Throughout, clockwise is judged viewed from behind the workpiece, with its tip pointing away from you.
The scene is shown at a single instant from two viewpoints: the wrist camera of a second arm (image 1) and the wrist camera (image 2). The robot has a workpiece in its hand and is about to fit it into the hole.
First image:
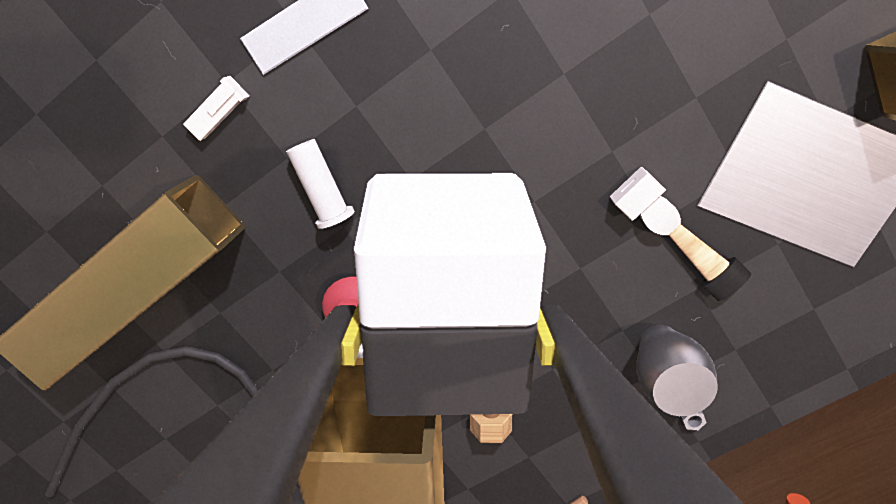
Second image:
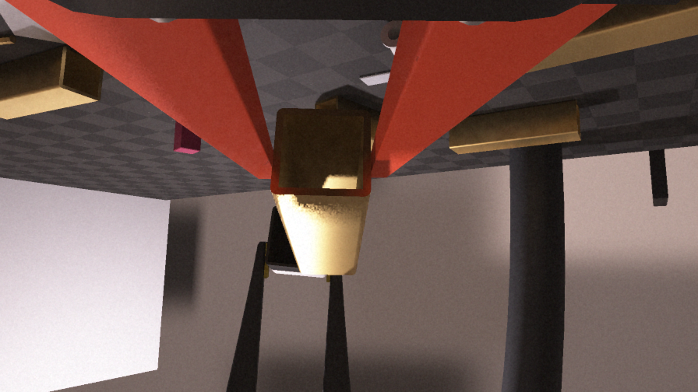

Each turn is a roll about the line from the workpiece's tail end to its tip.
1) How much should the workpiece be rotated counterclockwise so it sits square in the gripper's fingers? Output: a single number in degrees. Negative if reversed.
2.8
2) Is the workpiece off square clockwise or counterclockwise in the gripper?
Clockwise
